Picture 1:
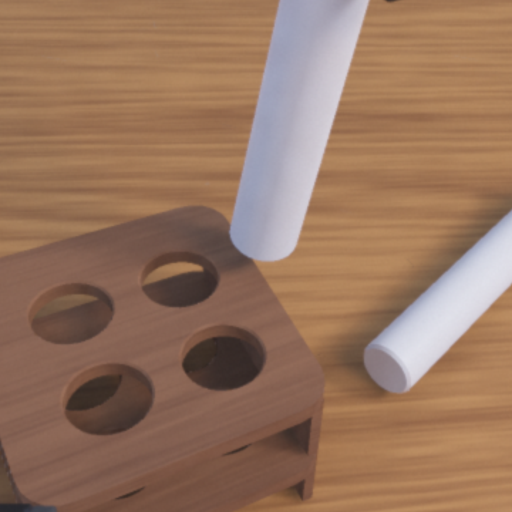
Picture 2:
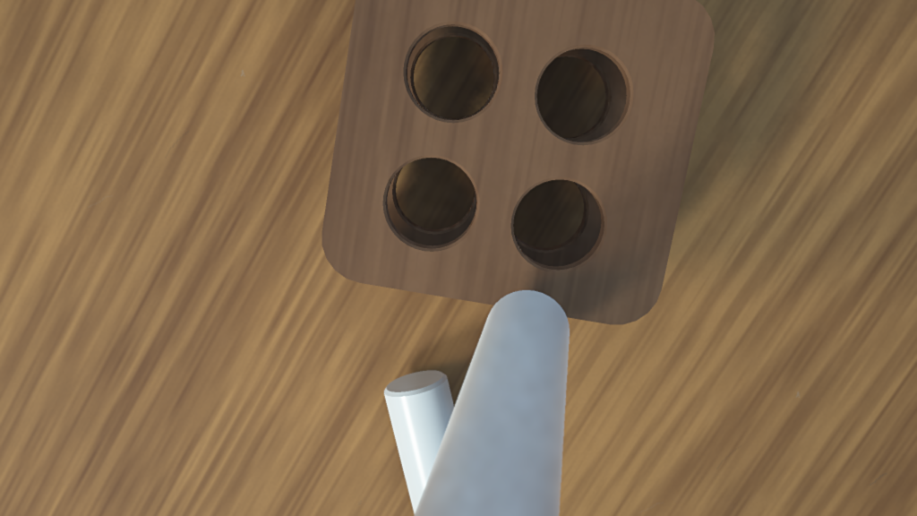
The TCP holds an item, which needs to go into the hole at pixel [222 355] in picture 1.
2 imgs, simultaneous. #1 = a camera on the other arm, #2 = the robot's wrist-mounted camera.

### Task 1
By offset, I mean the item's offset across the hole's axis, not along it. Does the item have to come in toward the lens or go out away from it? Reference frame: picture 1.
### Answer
in
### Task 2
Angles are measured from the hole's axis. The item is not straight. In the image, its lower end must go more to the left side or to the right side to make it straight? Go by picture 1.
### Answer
right
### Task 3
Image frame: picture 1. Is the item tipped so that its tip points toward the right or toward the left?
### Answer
Its tip points toward the left.
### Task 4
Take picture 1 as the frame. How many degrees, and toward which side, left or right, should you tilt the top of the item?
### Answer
8 degrees, left
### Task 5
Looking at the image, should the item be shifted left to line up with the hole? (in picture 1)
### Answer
Yes
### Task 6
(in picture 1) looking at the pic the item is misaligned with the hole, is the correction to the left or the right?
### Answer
to the left
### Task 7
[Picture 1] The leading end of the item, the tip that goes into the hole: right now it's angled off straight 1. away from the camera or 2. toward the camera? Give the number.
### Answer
1
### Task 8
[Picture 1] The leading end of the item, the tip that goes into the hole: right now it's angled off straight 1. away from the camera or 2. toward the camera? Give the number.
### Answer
1
